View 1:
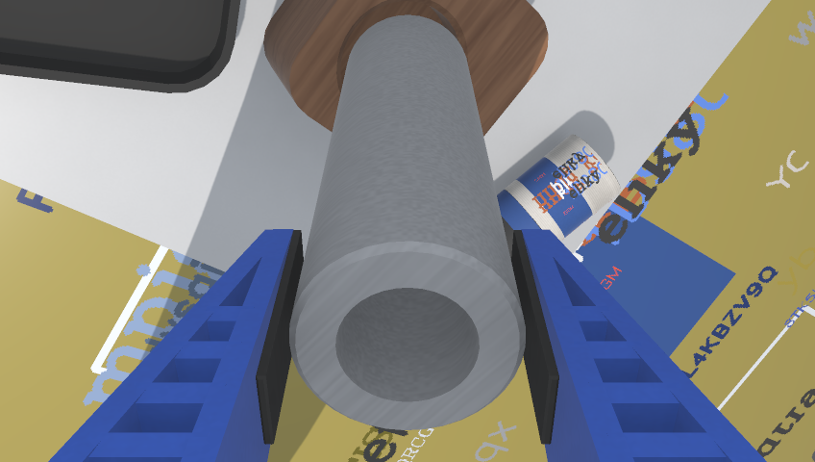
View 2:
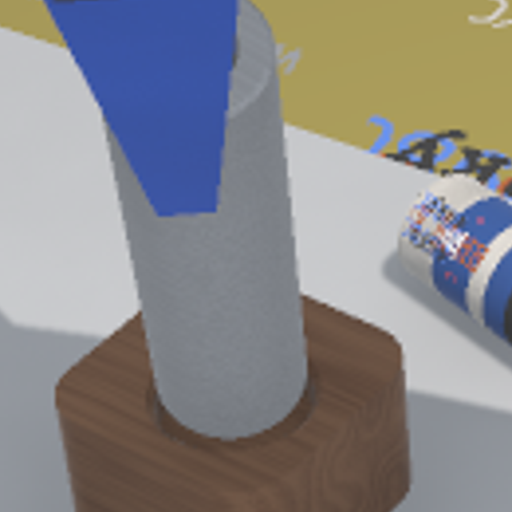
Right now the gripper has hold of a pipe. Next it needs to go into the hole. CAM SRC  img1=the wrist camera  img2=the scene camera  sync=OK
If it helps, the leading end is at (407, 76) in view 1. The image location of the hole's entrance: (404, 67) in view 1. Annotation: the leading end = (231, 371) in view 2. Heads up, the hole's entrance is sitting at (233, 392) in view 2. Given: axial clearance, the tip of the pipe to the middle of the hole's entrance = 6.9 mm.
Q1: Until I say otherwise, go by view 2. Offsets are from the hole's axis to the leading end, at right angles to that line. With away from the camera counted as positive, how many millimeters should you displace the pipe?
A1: 1.6 mm
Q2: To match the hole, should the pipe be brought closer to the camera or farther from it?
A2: Farther
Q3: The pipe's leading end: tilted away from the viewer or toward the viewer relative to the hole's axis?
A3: Away
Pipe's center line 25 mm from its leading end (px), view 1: (407, 113)
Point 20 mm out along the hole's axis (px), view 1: (432, 92)
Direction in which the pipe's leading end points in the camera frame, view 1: [0.00, -0.50, 0.87]
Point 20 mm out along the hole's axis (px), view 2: (224, 315)
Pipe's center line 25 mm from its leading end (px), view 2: (221, 306)
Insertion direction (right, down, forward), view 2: [0.05, 0.72, 0.69]
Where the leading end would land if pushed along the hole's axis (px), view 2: (234, 397)
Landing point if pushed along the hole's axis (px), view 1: (398, 68)
